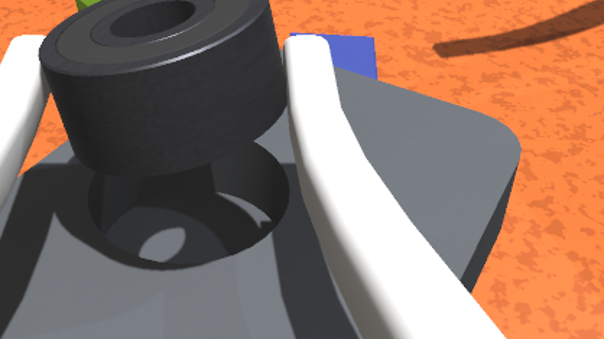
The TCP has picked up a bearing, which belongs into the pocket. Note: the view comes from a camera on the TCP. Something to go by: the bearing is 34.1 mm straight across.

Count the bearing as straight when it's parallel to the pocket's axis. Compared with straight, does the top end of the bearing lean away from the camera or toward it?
away
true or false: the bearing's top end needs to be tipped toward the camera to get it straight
true
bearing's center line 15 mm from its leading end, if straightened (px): (175, 27)
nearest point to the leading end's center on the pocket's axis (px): (185, 98)
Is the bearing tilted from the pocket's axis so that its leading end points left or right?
right
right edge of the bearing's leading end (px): (287, 86)
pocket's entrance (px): (189, 188)
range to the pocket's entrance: 12.9 cm
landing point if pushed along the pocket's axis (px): (184, 202)
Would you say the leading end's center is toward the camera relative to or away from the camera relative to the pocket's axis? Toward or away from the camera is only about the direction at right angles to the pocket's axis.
toward
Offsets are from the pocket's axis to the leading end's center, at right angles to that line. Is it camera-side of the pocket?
Yes.
